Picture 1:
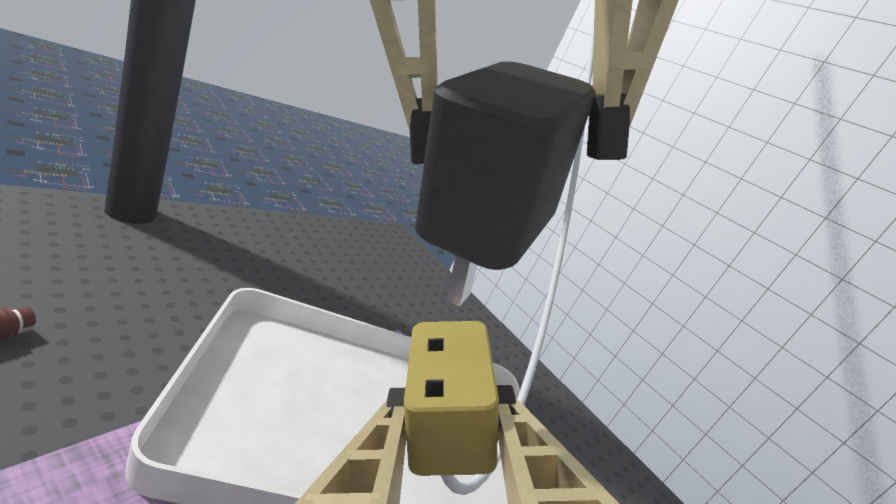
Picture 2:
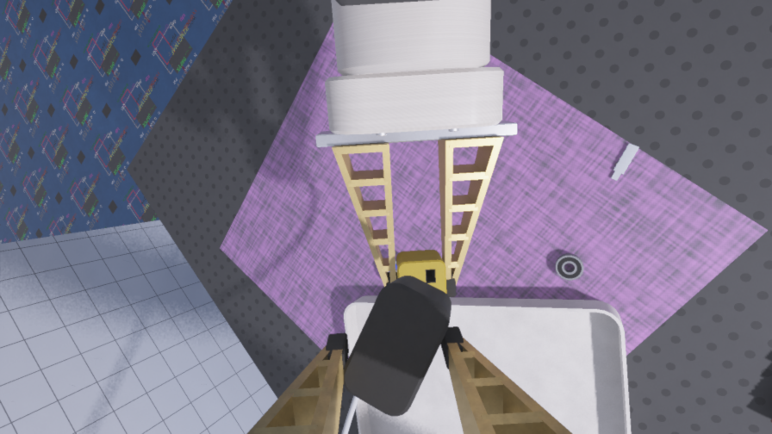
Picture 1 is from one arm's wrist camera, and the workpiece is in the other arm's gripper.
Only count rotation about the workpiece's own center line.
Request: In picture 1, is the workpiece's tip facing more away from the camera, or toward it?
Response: away
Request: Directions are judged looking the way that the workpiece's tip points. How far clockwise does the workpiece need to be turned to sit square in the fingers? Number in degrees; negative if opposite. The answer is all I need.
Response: -29.0
